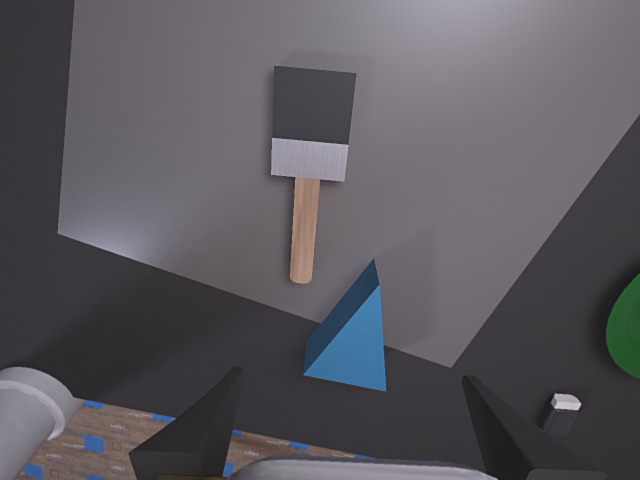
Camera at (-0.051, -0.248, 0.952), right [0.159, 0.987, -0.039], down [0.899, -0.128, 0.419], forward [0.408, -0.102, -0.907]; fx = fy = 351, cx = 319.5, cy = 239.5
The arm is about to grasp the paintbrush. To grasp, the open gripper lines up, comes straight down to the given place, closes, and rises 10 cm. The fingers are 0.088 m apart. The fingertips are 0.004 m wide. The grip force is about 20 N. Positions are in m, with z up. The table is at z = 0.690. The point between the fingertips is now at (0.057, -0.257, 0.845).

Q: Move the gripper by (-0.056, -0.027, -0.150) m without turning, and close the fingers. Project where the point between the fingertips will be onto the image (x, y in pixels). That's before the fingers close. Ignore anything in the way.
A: (296, 165)

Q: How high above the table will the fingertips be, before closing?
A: 0.005 m

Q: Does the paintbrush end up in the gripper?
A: Yes
